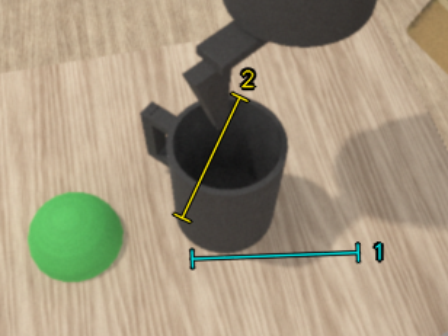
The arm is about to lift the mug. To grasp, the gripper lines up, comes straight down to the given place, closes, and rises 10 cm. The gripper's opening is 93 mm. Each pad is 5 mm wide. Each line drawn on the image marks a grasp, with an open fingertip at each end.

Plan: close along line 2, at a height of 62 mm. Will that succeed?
Yes
